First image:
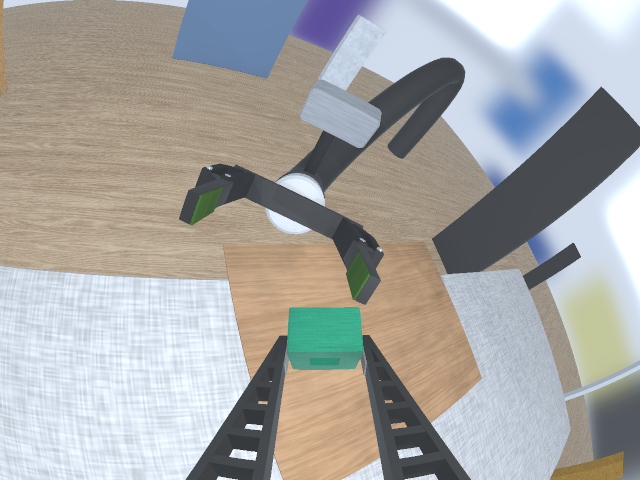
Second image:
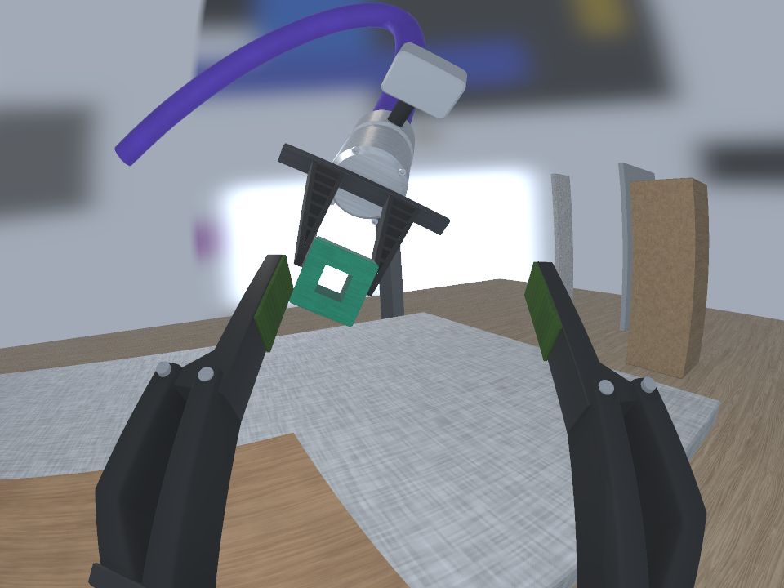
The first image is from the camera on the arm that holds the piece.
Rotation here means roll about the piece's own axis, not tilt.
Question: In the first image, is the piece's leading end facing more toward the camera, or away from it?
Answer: Away
